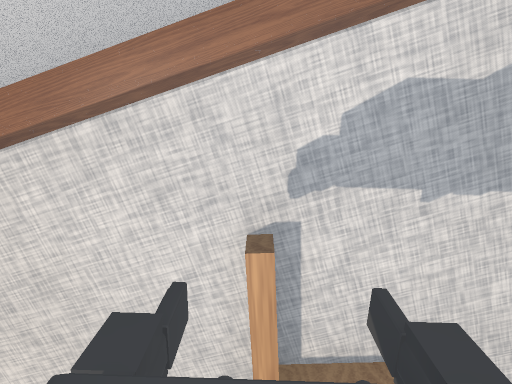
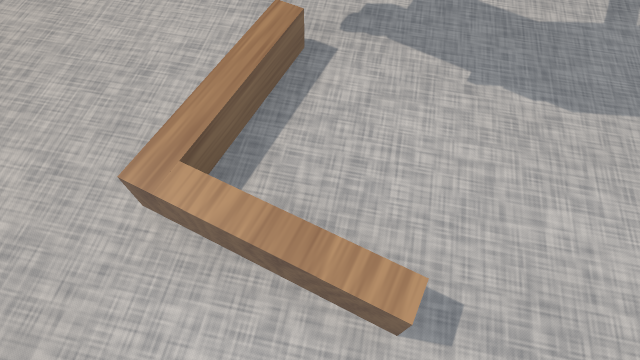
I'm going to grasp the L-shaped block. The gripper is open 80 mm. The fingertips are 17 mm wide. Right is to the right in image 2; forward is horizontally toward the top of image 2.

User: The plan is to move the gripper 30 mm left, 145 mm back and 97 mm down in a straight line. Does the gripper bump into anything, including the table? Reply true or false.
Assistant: true
